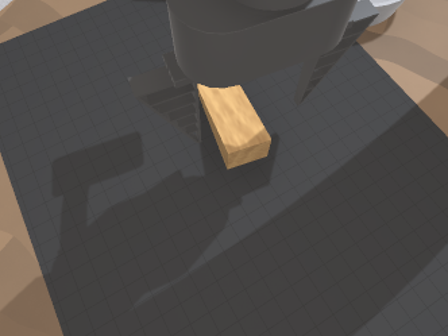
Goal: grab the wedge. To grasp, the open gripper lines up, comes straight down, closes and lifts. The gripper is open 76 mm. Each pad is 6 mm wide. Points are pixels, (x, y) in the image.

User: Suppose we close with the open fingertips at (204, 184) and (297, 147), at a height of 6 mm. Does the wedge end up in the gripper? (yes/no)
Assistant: no
